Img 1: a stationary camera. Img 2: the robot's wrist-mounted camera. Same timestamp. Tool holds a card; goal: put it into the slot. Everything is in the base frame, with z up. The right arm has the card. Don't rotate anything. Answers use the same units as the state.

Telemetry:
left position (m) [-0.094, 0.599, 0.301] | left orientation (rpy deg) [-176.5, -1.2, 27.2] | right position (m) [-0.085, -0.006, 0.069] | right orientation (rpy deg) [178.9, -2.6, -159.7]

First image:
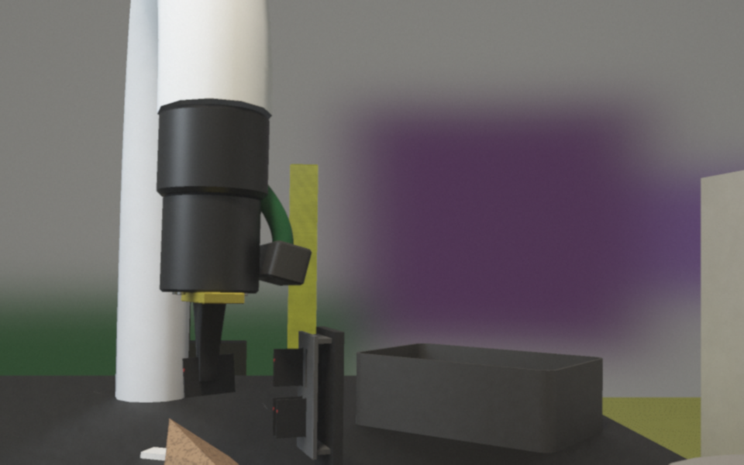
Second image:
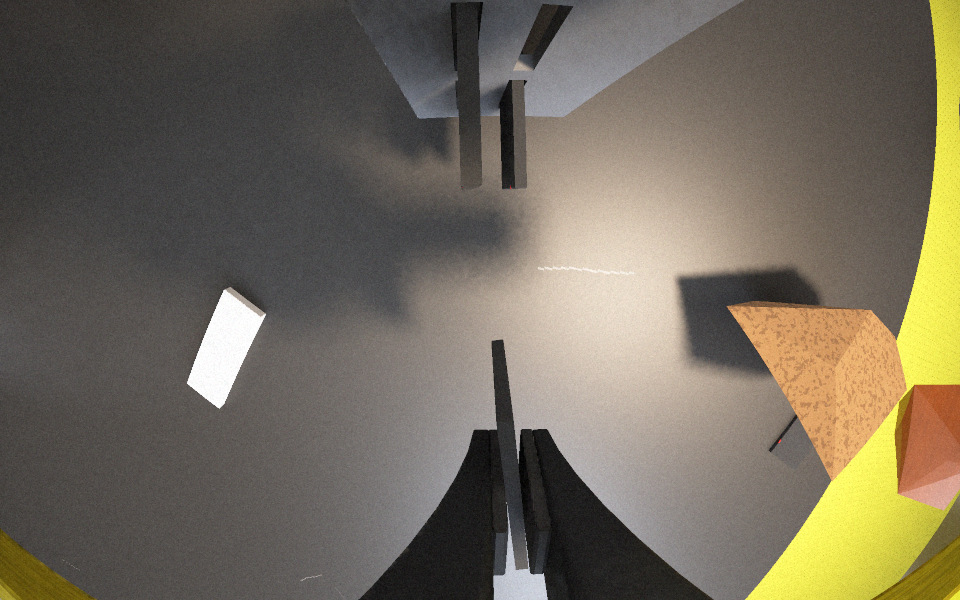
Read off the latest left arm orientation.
[-176.5, -1.2, 27.2]
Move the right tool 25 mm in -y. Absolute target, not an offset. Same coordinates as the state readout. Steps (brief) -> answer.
Now at [-0.085, -0.006, 0.069]
Move by [0.000, -0.025, 0.000]
x: -0.085 + 0.000 = -0.085
y: -0.006 - 0.025 = -0.031
z: 0.069 + 0.000 = 0.069
Answer: [-0.085, -0.031, 0.069]
